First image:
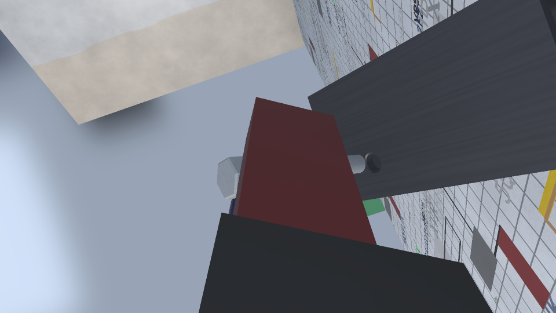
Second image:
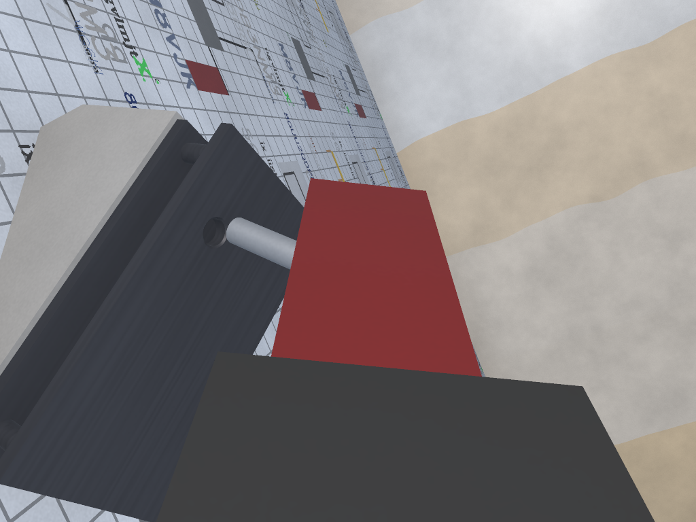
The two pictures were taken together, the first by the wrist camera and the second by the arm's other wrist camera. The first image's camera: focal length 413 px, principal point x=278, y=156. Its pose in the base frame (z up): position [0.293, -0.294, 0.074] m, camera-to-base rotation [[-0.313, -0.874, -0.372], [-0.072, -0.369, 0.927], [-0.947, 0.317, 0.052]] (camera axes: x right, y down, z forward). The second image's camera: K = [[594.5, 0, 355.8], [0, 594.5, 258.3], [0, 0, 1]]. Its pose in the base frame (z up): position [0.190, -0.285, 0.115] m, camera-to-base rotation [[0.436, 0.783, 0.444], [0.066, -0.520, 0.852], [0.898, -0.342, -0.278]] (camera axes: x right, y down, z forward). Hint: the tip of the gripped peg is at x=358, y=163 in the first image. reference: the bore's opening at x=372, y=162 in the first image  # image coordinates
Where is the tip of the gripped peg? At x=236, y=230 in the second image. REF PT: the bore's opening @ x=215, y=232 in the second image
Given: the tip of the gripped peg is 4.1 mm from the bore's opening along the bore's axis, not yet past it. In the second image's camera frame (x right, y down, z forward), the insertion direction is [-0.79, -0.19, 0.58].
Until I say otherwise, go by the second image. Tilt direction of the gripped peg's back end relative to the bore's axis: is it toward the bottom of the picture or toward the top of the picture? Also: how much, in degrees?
8° down

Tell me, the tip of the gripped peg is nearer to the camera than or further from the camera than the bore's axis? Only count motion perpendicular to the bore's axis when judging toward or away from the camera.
Further

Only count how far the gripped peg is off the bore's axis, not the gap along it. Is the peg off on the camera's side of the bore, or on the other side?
the other side

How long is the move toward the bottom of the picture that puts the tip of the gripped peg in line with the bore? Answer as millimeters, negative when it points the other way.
1.6

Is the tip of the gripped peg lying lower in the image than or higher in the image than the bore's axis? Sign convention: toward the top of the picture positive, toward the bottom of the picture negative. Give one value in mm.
1.6

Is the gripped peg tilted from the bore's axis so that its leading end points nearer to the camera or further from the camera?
Nearer

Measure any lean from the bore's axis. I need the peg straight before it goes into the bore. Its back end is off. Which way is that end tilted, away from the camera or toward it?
Away from the camera.
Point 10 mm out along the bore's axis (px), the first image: x=351, y=170
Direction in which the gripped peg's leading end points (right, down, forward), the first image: [0.80, -0.07, 0.59]
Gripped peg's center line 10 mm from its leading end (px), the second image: x=270, y=245
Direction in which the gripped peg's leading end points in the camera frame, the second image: [-0.82, -0.34, 0.47]
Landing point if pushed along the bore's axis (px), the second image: x=223, y=227
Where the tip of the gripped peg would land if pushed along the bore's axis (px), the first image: x=366, y=160
